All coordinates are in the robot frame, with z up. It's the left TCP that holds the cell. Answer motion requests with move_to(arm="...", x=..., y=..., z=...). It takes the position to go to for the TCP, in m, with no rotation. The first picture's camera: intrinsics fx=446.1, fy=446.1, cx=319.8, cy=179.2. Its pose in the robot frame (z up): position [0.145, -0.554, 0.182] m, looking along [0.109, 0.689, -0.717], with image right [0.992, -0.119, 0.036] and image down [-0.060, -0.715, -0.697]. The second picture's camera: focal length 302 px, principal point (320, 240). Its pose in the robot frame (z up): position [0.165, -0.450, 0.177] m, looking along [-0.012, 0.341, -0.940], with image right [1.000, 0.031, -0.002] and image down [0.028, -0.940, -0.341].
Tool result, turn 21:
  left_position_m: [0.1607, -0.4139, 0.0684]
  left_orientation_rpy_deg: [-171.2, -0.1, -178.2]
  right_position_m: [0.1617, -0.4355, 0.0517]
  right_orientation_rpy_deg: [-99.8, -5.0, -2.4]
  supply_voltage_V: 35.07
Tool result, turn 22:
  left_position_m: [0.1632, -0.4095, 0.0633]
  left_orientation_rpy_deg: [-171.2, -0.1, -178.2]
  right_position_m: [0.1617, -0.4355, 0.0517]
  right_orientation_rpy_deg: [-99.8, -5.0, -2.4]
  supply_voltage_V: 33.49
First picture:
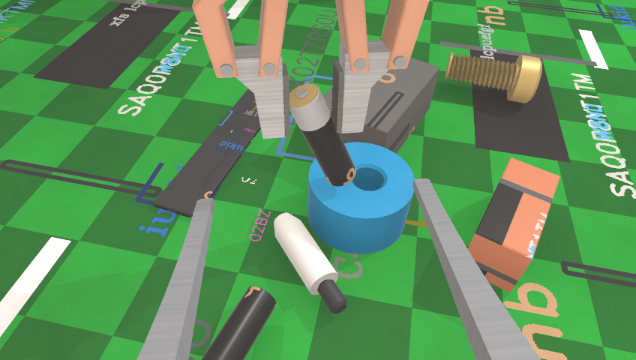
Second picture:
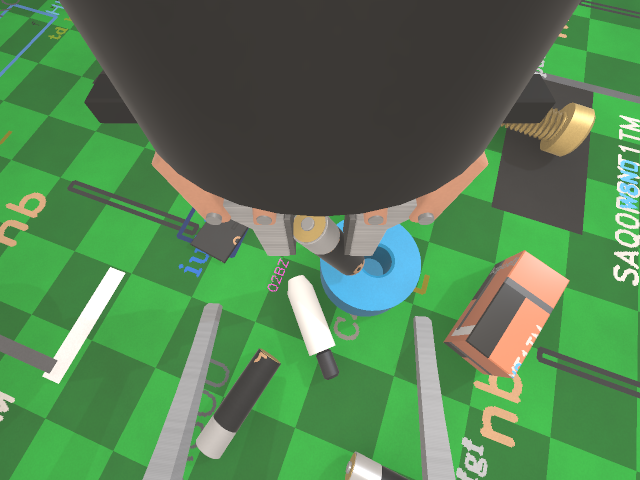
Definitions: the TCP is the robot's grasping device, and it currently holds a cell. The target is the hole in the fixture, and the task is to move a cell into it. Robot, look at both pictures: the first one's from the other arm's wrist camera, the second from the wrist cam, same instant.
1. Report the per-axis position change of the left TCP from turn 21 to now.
[0.0025, 0.0044, -0.0051]
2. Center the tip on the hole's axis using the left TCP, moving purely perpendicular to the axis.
move_to(arm="left", x=0.1772, y=-0.4066, z=0.0633)
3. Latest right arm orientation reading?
[-99.8, -5.0, -2.4]
